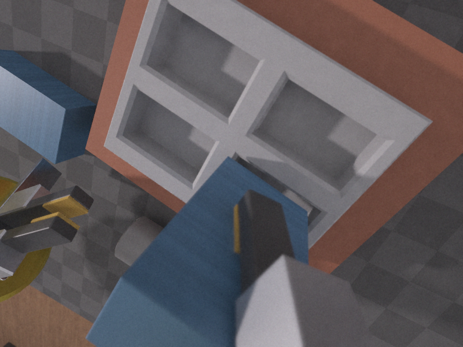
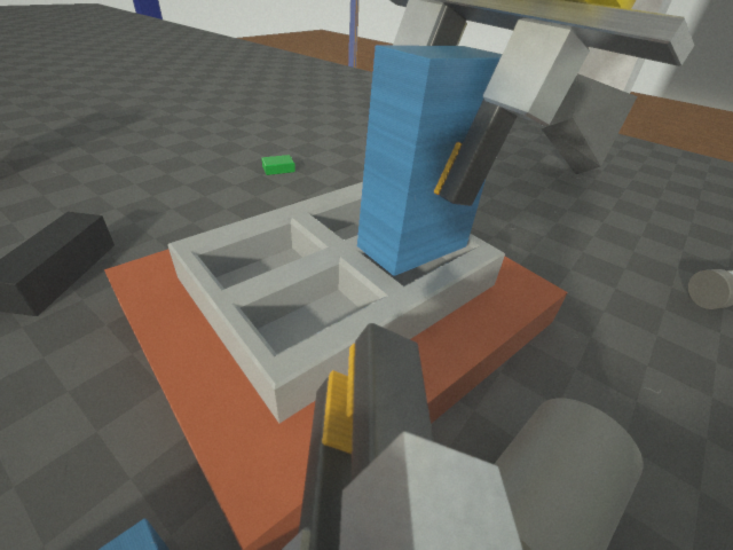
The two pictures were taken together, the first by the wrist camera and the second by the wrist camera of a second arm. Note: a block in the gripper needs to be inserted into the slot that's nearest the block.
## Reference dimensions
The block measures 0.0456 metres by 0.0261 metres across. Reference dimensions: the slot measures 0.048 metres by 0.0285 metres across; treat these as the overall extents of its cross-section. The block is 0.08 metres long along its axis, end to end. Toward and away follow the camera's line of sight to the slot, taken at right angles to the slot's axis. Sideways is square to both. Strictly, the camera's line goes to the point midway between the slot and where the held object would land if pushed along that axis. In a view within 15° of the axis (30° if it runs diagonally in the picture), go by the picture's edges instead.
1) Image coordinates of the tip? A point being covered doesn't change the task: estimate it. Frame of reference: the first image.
(252, 202)
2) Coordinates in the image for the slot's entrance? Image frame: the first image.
(263, 205)
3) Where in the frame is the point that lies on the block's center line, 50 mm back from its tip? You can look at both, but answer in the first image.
(224, 273)
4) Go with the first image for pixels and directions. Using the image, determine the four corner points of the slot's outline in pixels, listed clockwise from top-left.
(236, 156), (321, 213), (287, 251), (211, 199)
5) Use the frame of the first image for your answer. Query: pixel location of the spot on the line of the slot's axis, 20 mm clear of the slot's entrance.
(253, 226)
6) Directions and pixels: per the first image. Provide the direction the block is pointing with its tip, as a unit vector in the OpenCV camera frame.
[0.25, -0.36, 0.90]
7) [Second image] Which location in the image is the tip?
(412, 247)
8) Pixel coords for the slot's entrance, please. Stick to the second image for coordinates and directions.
(419, 247)
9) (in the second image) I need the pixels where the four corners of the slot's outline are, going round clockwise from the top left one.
(361, 250), (431, 219), (474, 245), (404, 282)
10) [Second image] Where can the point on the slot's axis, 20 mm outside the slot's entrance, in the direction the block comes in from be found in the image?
(426, 211)
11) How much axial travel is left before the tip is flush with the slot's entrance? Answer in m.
0.003 m
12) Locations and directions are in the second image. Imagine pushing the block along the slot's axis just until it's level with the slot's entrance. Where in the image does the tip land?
(412, 251)
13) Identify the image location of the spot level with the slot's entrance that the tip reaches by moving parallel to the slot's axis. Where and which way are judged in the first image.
(253, 200)
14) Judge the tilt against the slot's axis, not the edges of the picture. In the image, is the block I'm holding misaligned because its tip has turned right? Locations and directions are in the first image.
No
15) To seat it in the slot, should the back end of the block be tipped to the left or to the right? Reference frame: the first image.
left
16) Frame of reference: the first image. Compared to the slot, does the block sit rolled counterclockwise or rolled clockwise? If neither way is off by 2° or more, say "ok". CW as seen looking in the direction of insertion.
clockwise
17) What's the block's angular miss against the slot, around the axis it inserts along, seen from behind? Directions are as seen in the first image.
2.7 degrees clockwise
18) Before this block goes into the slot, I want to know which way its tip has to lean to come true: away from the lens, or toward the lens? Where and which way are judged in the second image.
Away from the lens
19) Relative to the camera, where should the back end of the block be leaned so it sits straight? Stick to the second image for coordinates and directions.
Toward the camera
